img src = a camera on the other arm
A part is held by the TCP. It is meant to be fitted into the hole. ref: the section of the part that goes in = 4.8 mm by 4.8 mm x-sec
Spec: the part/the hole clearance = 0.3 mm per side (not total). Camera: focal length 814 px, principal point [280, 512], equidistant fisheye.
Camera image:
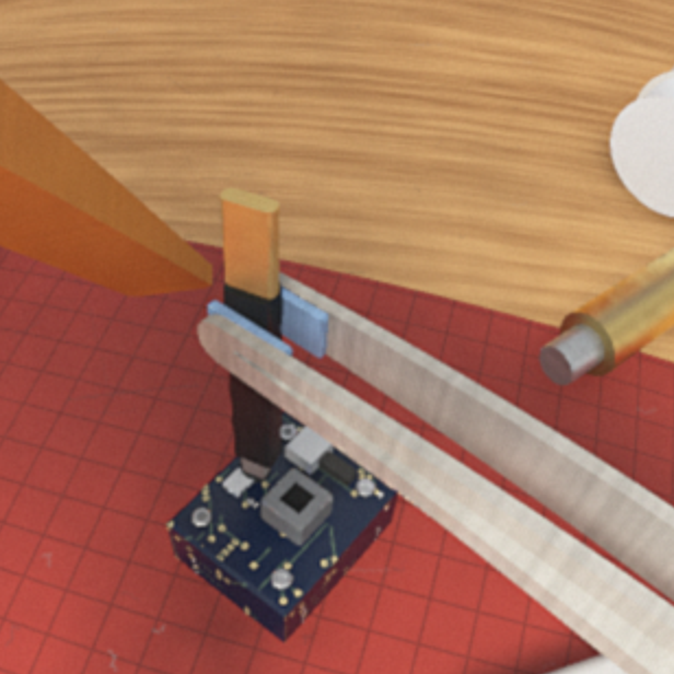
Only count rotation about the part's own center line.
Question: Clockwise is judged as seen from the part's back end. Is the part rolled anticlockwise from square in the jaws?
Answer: yes
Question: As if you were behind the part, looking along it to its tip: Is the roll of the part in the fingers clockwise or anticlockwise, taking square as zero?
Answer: anticlockwise
